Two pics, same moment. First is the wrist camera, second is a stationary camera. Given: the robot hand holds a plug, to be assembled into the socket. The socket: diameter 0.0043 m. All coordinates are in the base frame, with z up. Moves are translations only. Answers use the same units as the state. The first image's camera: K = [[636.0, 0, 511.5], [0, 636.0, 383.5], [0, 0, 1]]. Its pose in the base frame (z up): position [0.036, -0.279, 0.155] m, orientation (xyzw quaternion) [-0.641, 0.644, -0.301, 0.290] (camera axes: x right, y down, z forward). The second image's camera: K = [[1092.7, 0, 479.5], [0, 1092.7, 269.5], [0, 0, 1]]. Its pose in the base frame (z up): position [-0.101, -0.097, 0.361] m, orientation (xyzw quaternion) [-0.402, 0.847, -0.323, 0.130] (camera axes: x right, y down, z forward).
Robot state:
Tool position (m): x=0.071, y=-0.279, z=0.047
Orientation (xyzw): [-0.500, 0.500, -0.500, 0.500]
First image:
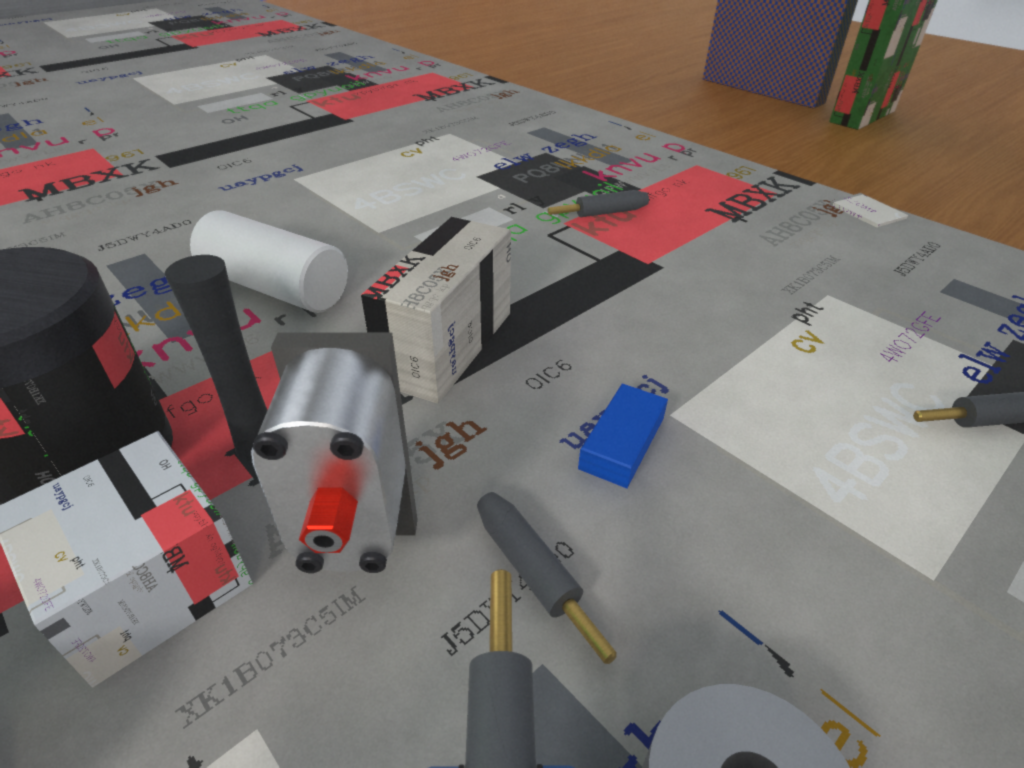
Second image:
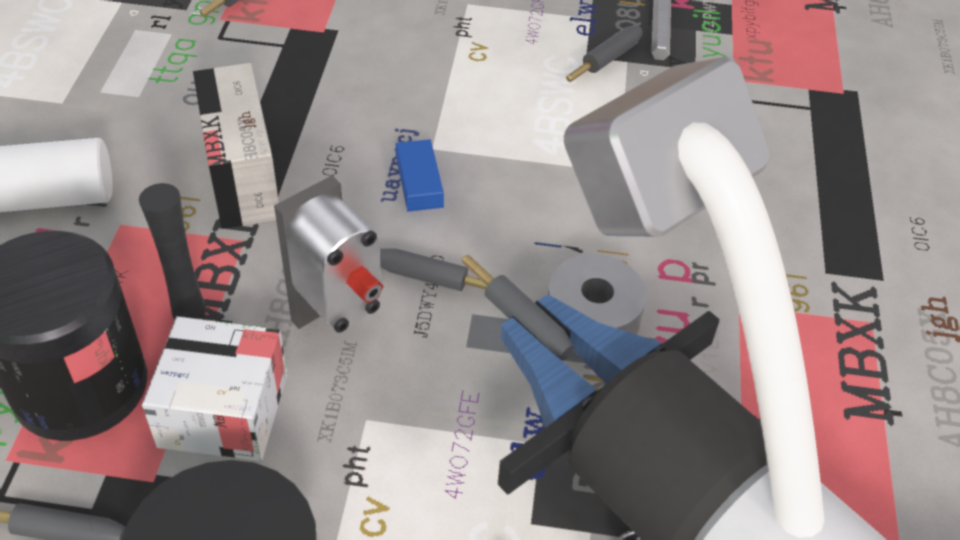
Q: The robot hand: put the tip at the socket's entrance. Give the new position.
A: x=0.080, y=-0.243, z=0.044
